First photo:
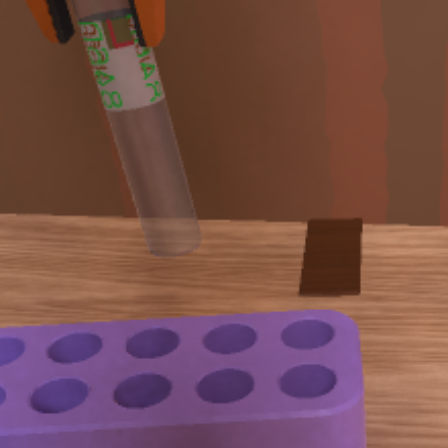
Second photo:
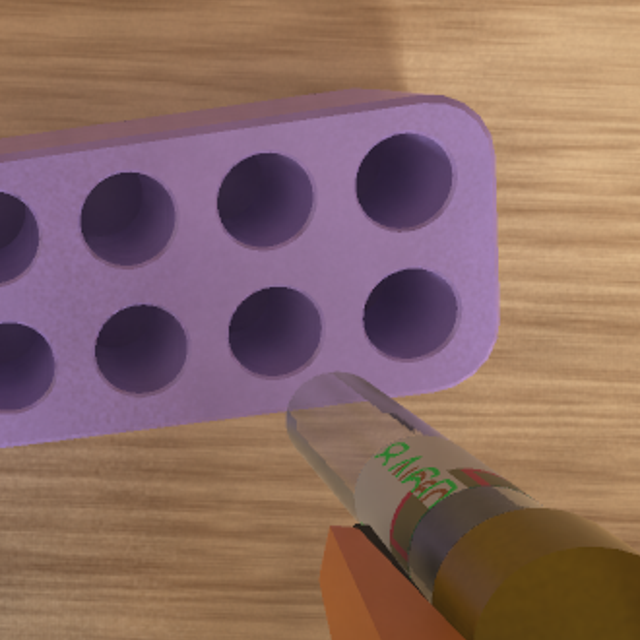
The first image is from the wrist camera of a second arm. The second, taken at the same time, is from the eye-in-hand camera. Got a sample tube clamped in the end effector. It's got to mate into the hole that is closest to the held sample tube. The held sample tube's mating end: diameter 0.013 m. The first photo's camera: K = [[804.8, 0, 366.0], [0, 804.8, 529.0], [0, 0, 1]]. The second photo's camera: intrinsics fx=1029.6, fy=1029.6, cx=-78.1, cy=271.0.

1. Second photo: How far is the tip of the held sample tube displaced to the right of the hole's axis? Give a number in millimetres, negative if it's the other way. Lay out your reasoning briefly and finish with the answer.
Tip at (334, 417), hole at (275, 332)
Gap along the axis ≈ 41.0 mm
Pushed straight in, it lands at (245, 335)
Its miss has a component of 30.7 px to the left
Scale that way ≈ 5.83 px/mm
Offset = 30.7 / 5.83 = 5.3 mm
Answer: -5.3
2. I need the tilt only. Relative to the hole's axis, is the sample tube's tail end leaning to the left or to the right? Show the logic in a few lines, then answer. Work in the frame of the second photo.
Tip at (334, 417)
50 mm back along its center line: (494, 565)
If it were straight, that would be at (552, 620)
The difference has a component of 61.0 px to the left
At about 11.74 px/mm, that's 61.0 / 11.74 = 5.2 mm
Its tail end leans asin(5.2 / 50) = 6° that way, so its tip points to the right
Answer: left
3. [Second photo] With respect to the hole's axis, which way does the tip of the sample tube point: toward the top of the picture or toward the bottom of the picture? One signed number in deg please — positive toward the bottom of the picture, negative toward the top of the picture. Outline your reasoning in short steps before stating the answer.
Tip at (334, 417)
50 mm back along its center line: (494, 565)
If it were straight, that would be at (552, 620)
The difference has a component of 51.3 px toward the top of the picture
At about 10.71 px/mm, that's 51.3 / 10.71 = 4.8 mm
Its tail end leans asin(4.8 / 50) = 6° that way, so its tip points toward the bottom of the picture
Answer: 6
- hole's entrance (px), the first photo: (225, 384)
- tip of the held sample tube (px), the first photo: (176, 247)
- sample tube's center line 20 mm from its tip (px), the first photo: (151, 161)
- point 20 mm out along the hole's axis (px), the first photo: (213, 322)
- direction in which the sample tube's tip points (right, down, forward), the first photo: [0.13, 0.75, 0.65]
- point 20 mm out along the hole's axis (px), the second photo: (317, 367)
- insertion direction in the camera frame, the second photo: [0.02, -0.21, 0.98]
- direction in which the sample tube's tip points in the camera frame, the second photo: [0.12, -0.11, 0.99]
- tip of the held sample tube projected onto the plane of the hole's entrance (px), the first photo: (206, 384)
